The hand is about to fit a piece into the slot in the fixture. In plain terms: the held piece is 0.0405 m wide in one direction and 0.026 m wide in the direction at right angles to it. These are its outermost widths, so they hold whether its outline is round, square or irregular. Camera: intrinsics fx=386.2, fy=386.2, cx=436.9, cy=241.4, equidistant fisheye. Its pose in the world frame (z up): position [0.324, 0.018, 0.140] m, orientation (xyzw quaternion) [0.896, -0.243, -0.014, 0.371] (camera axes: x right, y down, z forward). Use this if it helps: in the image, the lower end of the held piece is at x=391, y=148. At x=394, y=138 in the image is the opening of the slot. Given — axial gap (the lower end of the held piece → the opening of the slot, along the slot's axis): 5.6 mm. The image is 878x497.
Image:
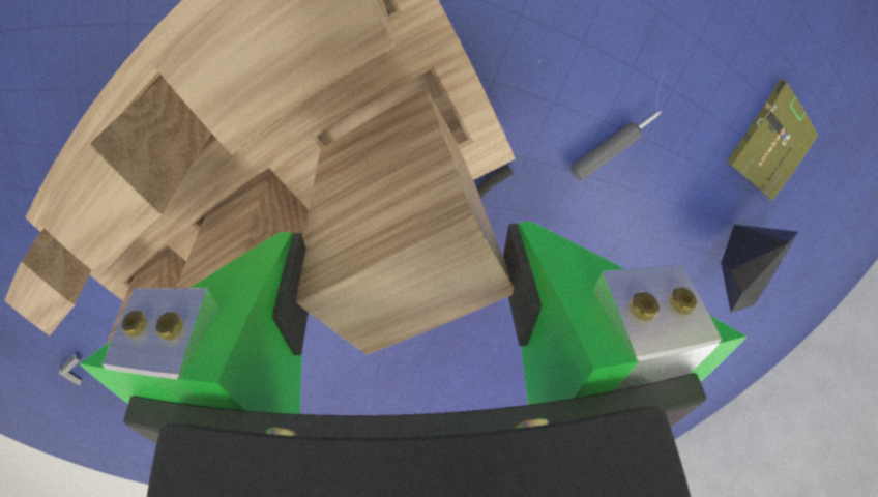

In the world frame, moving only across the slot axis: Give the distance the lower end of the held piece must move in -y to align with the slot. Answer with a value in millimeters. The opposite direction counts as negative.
-0.1
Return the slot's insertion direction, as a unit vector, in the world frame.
[0.00, 0.00, -1.00]
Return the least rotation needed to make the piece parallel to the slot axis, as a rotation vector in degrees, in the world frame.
[0, 0, 0]
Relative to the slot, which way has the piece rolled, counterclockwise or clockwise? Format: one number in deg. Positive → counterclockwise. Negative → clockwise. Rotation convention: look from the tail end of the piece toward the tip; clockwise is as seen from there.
0
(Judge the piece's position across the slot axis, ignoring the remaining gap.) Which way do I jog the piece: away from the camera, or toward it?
toward
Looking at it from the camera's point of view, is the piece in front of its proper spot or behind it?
behind
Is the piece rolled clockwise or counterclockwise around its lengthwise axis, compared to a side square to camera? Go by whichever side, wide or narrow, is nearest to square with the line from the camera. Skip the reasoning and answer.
Counterclockwise
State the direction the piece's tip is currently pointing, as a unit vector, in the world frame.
[0.00, 0.00, -1.00]
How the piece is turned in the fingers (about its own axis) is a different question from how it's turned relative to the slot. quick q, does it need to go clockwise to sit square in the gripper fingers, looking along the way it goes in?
yes
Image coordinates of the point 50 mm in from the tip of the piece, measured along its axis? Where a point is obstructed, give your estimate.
x=403, y=250
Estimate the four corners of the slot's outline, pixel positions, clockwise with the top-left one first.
x=315, y=137, x=431, y=70, x=469, y=141, x=363, y=196
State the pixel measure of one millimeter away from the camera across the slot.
2.5
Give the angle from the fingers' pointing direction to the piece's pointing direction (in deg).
5 degrees
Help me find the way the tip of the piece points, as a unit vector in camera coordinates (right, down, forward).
[-0.15, -0.67, 0.72]
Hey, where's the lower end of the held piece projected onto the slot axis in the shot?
x=395, y=145
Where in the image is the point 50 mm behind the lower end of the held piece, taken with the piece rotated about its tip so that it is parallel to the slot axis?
x=403, y=249
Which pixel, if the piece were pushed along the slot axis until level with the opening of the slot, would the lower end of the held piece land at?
x=390, y=140
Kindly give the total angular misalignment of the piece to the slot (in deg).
0 degrees
